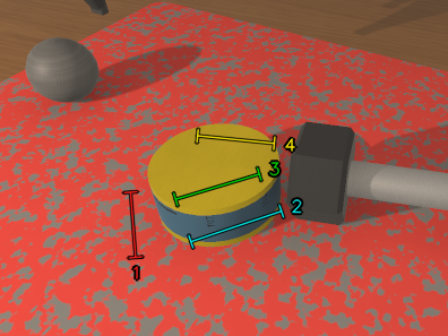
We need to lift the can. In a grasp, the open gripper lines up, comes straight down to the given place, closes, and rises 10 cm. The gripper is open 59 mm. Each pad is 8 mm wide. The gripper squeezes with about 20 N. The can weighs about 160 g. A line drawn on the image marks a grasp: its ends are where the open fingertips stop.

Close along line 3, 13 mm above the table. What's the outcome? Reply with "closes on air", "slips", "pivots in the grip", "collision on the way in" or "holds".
collision on the way in
